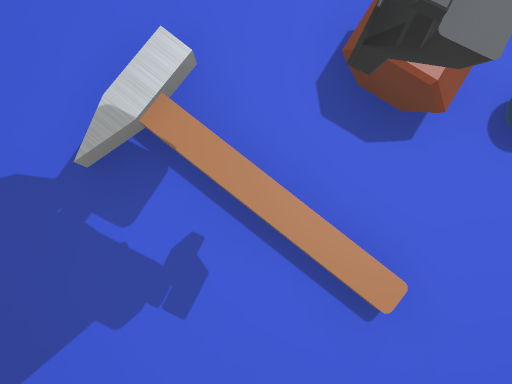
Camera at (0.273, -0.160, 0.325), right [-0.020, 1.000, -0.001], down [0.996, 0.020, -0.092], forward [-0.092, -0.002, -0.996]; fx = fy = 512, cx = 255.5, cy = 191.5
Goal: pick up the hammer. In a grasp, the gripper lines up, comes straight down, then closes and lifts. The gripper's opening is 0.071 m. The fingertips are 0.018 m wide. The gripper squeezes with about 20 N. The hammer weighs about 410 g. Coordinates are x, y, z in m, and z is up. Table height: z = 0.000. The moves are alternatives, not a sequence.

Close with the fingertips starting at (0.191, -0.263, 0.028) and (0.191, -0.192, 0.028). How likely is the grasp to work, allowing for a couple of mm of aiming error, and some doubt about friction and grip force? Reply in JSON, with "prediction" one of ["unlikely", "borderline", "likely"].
{"prediction": "unlikely"}

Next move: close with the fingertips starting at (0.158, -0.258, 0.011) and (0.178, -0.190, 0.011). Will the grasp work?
Yes

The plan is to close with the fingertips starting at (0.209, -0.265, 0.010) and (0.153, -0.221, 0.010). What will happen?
A finger hits the hammer on the way in.
